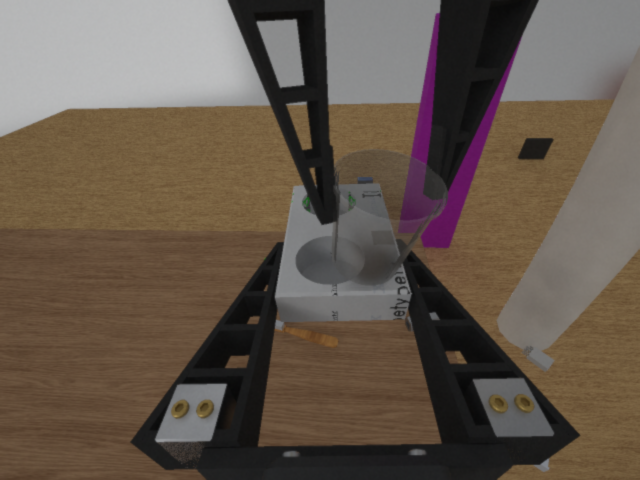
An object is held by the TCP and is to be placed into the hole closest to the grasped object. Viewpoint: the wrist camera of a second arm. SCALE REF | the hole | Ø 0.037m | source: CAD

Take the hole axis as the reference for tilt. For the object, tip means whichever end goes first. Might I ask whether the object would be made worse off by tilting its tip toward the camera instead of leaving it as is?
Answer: No
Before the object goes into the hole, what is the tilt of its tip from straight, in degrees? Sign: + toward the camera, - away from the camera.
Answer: -8°
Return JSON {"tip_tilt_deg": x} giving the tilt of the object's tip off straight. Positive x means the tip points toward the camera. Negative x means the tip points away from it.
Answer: {"tip_tilt_deg": -8}
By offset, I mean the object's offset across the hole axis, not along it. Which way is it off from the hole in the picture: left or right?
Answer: Right
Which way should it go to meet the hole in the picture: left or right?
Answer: Left
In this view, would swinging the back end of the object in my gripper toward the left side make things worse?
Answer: No
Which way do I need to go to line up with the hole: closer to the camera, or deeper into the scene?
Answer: Deeper into the scene.
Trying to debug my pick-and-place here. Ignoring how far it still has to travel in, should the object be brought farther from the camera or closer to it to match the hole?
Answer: Farther
